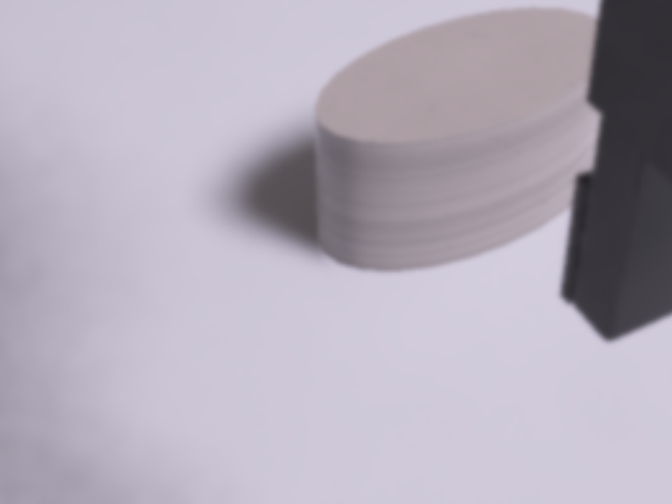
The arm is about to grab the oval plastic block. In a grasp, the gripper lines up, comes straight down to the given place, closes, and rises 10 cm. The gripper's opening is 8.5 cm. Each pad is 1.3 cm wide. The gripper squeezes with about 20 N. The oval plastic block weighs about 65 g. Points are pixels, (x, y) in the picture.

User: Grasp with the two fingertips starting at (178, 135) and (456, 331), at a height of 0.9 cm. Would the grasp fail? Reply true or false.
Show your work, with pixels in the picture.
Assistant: Way in: clear.
The fingers overlap it by 2.8 cm from their tips.
They only catch its edge, so the first finger pushes it aside.
Answer: true
